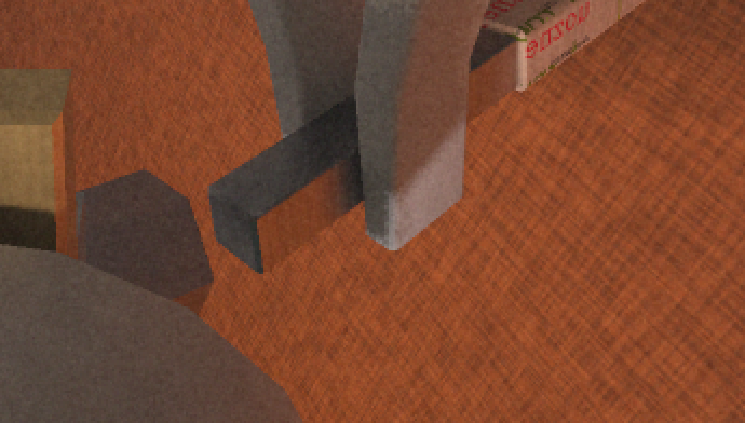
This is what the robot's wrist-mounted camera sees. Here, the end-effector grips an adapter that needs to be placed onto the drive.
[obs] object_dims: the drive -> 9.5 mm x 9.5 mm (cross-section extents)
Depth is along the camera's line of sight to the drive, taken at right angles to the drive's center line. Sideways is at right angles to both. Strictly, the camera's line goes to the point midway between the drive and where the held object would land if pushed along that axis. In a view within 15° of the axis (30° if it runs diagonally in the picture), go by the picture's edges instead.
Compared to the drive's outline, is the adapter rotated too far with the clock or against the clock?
with
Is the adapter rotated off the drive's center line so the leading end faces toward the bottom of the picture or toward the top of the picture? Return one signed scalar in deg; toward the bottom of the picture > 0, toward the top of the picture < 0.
10
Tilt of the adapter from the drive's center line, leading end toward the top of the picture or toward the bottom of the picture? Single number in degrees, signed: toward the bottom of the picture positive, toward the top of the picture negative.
10
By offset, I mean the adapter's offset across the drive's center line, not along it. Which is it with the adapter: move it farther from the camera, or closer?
Move it closer to the camera, 2.6 mm.
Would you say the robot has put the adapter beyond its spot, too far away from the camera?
Yes
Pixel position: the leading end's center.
(171, 243)
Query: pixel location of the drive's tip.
(232, 231)
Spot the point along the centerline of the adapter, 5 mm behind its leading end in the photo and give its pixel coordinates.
(137, 257)
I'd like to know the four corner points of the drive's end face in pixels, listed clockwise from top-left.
(207, 191), (249, 222), (257, 273), (215, 240)
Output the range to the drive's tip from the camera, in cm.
11.4 cm
